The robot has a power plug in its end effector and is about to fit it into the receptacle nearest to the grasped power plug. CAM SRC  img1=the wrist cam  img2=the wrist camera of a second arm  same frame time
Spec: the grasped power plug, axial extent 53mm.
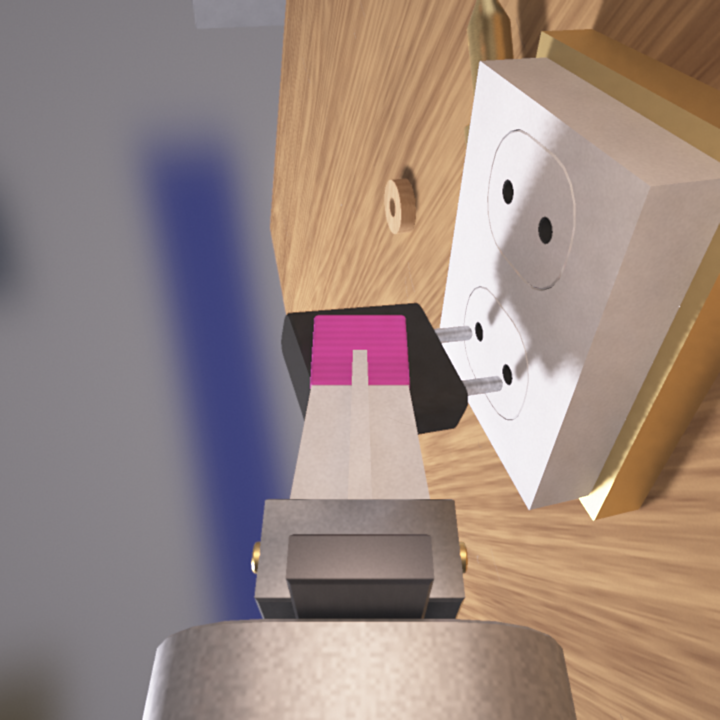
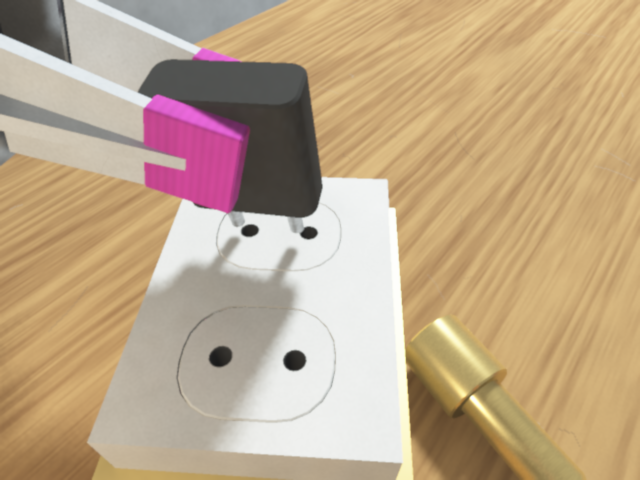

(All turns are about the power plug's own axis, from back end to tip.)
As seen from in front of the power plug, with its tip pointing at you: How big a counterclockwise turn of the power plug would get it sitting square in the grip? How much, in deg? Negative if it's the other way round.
-1.2

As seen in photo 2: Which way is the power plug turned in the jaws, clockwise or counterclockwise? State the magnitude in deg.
clockwise, 1.2°

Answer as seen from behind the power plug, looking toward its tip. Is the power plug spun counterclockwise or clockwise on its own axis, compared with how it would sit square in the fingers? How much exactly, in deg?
clockwise, 1.2°

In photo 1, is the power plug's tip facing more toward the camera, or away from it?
away

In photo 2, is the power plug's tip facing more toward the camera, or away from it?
away
